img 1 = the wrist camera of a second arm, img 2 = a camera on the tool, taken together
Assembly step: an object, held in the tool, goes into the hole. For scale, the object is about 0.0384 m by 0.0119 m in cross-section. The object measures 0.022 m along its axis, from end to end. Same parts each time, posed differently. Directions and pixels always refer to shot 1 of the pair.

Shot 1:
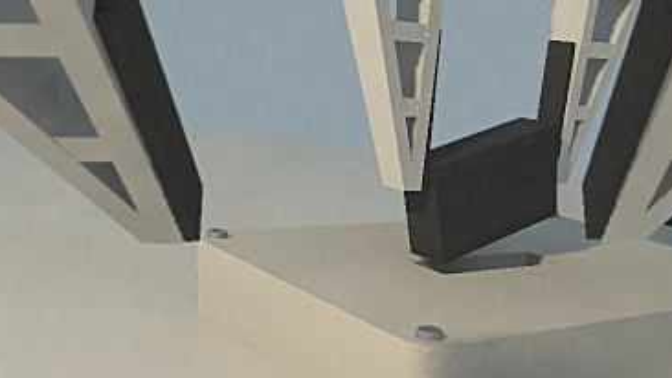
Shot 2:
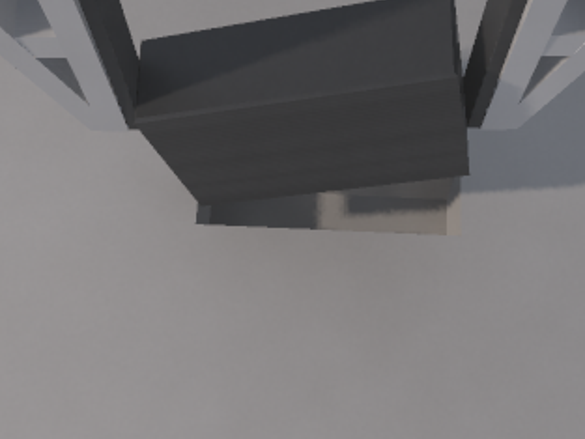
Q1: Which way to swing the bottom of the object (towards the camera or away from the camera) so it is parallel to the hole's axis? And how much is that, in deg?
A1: towards, 10.2°
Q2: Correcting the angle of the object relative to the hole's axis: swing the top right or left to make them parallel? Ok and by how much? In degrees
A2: right, 10.3°
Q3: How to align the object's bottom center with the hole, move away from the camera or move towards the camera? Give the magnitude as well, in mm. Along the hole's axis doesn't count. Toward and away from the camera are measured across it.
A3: towards, 1.5 mm
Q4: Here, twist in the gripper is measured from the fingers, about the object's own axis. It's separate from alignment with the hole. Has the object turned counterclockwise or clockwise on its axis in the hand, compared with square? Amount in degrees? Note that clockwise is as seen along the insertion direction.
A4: clockwise, 1.1°
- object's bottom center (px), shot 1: (485, 234)

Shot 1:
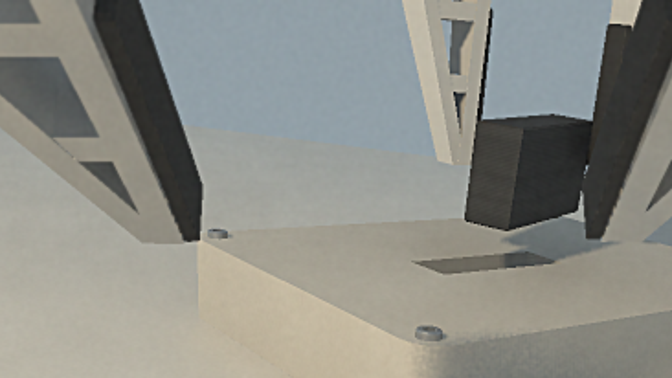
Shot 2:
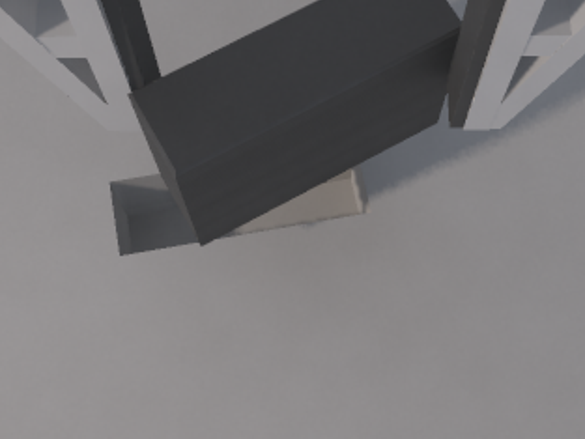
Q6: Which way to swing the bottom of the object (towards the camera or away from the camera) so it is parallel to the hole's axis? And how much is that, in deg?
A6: towards, 1.8°
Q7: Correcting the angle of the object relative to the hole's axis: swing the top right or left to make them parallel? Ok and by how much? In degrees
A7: left, 1.0°
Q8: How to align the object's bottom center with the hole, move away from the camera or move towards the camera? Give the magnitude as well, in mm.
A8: towards, 6.9 mm
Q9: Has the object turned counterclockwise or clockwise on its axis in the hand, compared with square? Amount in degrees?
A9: counterclockwise, 29.0°
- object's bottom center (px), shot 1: (523, 216)

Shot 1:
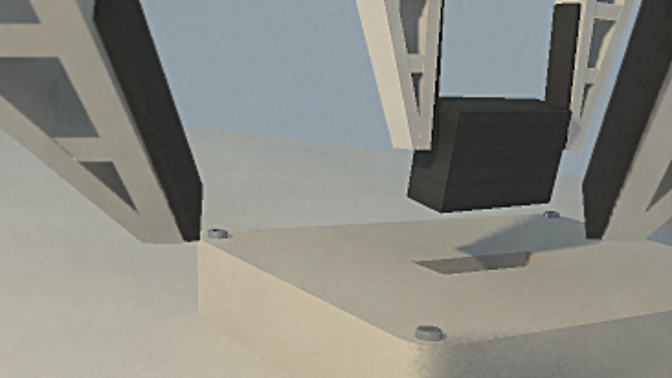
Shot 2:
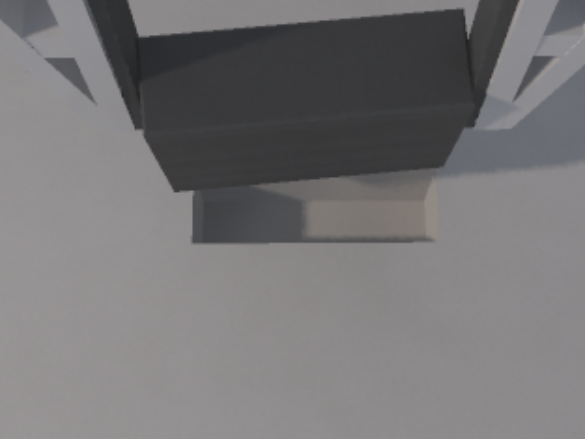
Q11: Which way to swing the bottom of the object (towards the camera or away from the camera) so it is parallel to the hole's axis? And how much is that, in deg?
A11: towards, 5.4°
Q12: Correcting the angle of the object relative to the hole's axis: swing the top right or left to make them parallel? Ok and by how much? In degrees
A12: left, 5.1°
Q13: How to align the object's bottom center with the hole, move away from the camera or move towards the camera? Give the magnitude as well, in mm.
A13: towards, 1.8 mm
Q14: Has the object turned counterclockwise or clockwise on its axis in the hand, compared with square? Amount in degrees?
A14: counterclockwise, 5.2°
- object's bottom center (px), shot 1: (480, 200)

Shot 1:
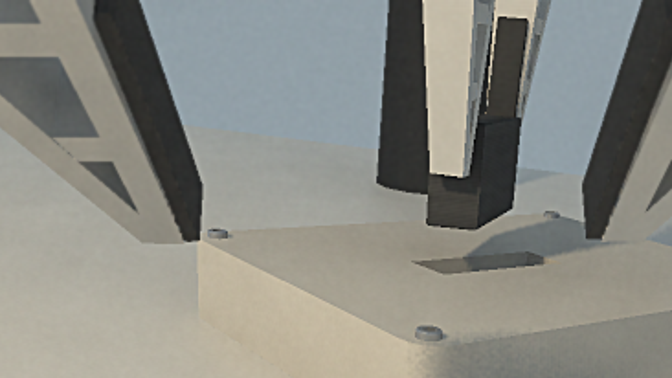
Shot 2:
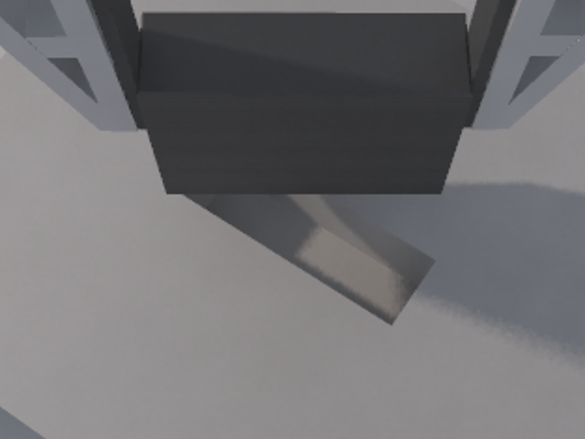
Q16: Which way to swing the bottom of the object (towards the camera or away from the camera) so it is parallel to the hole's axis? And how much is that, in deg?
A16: away, 1.4°
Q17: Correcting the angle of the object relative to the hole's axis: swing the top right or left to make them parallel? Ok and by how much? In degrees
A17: right, 2.2°
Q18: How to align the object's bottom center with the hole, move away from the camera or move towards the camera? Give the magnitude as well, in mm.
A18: towards, 1.2 mm
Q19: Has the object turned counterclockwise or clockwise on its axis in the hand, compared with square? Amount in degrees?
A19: 0.0°
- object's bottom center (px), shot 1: (472, 217)
